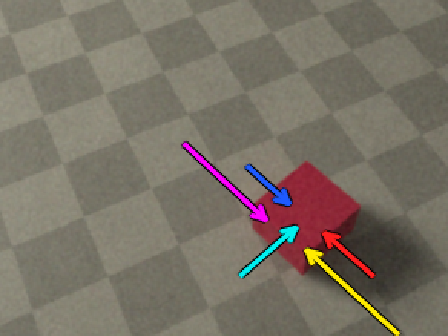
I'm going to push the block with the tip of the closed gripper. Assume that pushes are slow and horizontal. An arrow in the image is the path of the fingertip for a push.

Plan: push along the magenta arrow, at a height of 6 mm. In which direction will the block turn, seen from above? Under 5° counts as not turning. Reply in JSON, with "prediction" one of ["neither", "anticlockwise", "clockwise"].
{"prediction": "anticlockwise"}
